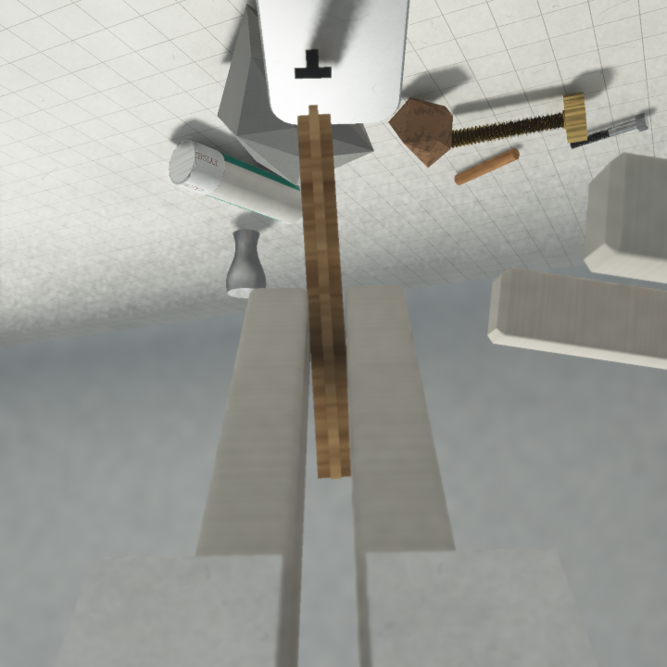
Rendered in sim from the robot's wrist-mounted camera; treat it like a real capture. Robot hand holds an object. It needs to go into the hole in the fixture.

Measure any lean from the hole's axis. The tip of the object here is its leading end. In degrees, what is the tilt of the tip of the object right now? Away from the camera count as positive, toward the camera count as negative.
-19.6°
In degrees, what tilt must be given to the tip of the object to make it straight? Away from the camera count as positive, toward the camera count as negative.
+19.6°
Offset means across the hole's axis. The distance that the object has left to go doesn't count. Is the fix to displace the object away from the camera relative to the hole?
No
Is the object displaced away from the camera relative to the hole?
Yes
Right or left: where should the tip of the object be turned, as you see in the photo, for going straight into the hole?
right
